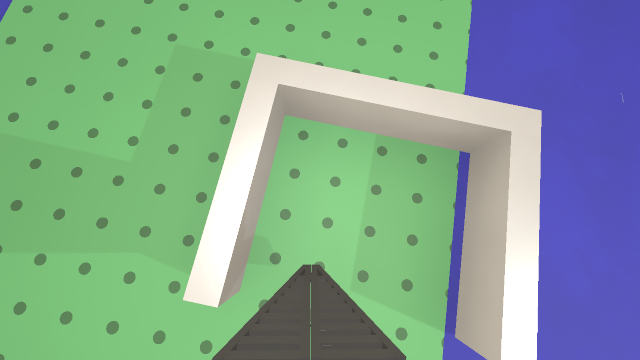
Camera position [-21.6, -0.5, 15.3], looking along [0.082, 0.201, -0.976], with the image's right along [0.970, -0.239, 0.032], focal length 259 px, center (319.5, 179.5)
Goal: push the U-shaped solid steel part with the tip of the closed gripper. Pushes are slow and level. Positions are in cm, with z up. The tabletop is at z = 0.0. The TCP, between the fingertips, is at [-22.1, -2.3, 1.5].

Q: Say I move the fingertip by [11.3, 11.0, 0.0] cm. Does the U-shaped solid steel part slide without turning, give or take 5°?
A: Yes
